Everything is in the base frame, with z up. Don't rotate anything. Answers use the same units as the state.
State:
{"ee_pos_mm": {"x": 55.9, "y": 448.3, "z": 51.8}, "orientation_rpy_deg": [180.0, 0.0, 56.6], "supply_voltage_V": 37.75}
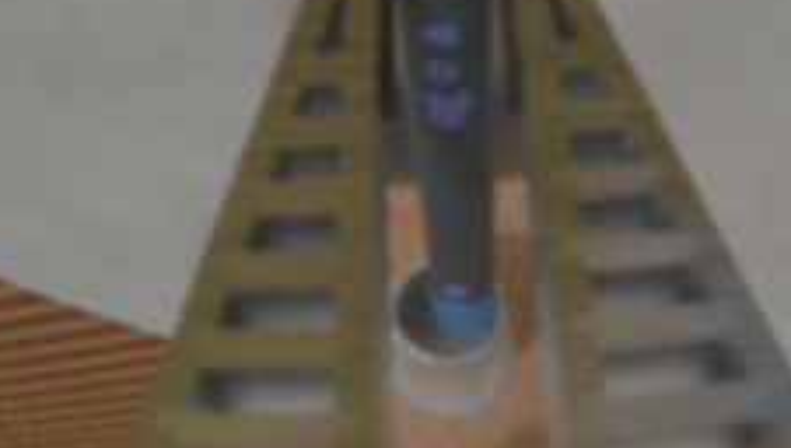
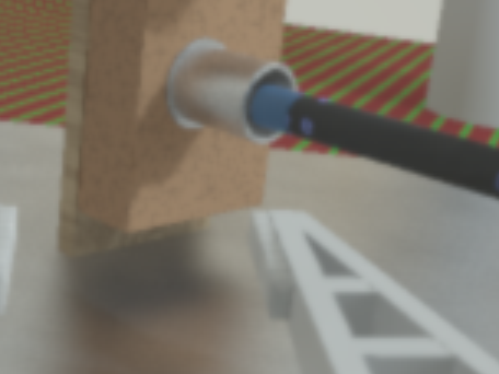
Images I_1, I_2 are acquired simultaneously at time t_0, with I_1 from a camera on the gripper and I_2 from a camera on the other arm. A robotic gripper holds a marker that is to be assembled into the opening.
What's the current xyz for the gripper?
{"x": 55.9, "y": 448.3, "z": 51.8}
